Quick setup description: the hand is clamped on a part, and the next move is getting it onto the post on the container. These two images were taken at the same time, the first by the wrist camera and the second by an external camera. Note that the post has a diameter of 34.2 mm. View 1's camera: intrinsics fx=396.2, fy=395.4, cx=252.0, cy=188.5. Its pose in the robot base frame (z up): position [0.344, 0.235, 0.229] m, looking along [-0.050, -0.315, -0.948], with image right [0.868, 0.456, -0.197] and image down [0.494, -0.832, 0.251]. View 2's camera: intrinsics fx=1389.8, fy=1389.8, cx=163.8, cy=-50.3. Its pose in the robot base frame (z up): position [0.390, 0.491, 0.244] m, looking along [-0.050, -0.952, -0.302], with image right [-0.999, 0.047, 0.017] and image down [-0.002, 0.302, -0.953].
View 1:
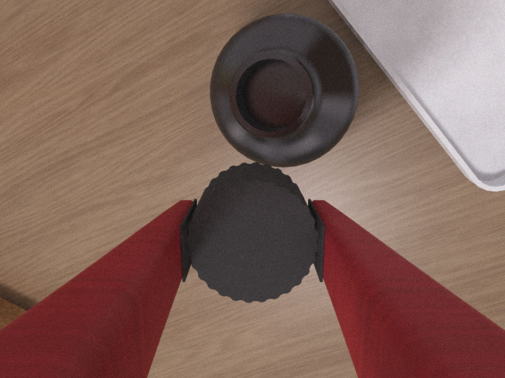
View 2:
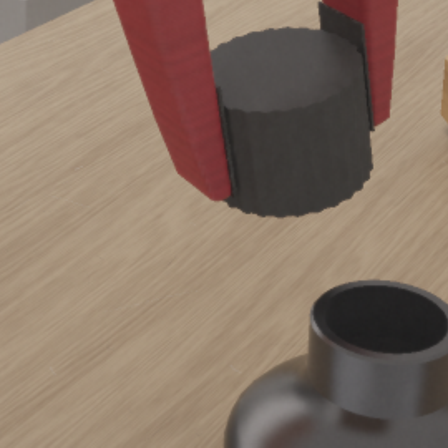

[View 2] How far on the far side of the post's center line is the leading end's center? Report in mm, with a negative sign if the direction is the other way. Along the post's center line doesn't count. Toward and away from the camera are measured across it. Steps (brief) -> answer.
Leading end at [290, 169], post at [385, 318]
Gap along the axis ≈ 17.0 mm
Pushed straight on, it lands at [287, 229]
Its miss has a component of 78.7 px farther from the camera
Scale that way ≈ 2.15 px/mm
Offset = 78.7 / 2.15 = 36.6 mm
=> 36.6
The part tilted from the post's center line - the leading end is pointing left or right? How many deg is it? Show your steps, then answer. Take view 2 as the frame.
Leading end at [290, 169]
20 mm back along its center line: [281, 100]
If it were straight, that would be at [293, 95]
The difference has a component of 11.9 px left
At about 4.11 px/mm, that's 11.9 / 4.11 = 2.9 mm
Its tail end leans asin(2.9 / 20) = 8° that way, so its leading end points right
=> Right, 8°
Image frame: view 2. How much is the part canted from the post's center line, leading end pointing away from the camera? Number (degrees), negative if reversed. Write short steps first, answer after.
If it were straight, the part would be seen about 64° from end-on
It's seen about 57° from end-on
Its tail end leans 64 - 57 = 7° closer to the camera, so its leading end points farther from the camera
=> 7
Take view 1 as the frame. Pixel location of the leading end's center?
[252, 214]
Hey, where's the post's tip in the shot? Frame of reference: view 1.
[270, 96]
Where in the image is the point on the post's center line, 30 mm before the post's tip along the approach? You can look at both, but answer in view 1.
[256, 98]
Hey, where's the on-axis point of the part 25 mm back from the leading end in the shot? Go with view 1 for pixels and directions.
[252, 238]
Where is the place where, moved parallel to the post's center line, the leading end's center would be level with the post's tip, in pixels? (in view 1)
[260, 202]
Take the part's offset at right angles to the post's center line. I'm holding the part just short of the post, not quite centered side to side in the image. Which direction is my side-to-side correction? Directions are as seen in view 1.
Rightward.
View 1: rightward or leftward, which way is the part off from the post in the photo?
leftward
